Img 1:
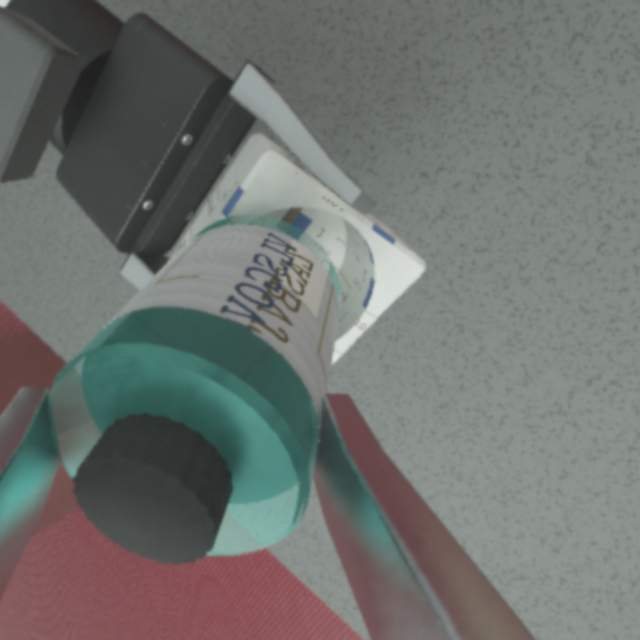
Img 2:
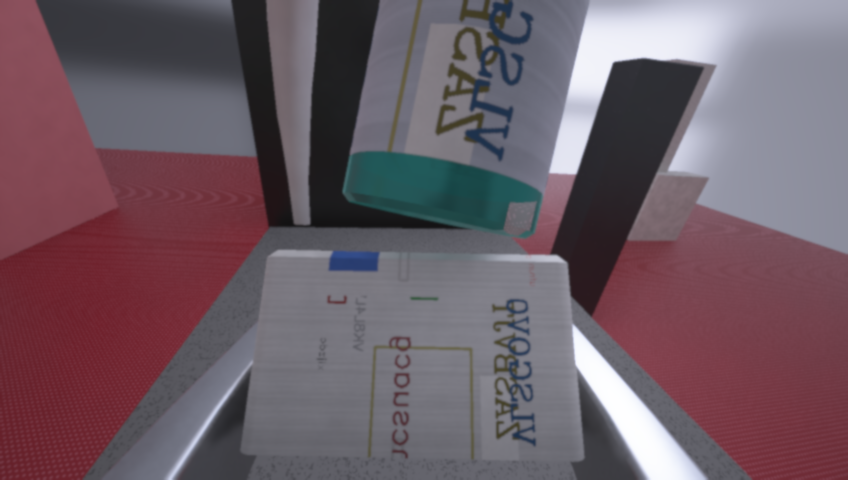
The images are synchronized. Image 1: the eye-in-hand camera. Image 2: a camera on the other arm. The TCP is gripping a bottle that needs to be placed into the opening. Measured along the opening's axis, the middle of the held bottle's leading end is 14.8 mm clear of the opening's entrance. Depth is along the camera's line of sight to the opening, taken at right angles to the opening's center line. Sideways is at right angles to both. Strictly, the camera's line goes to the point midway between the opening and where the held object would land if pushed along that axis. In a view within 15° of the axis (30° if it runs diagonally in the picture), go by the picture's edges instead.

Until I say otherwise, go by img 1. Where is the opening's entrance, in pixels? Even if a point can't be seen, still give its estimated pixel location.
[291, 289]

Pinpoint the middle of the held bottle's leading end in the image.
[254, 295]

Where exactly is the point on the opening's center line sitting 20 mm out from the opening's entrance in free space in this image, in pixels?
[300, 313]

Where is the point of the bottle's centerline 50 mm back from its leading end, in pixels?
[213, 374]

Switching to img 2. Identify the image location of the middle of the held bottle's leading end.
[436, 220]

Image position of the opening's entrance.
[419, 270]

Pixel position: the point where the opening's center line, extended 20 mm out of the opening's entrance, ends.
[421, 218]

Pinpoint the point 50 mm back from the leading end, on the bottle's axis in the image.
[469, 67]

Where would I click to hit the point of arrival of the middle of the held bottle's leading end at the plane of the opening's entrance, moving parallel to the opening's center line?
[435, 264]

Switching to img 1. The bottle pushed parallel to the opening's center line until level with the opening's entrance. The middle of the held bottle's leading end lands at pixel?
[251, 278]

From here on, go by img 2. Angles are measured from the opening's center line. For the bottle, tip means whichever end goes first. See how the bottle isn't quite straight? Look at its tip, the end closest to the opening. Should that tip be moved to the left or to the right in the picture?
Right

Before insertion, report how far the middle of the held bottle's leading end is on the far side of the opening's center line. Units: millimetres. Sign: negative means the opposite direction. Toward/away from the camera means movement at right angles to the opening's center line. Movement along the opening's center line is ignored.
-16

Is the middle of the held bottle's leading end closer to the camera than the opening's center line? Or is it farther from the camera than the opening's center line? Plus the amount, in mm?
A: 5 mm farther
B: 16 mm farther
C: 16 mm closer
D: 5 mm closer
C

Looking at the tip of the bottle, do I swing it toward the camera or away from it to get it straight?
Toward

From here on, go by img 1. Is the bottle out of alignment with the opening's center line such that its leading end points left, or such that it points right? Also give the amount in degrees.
Right, 18°
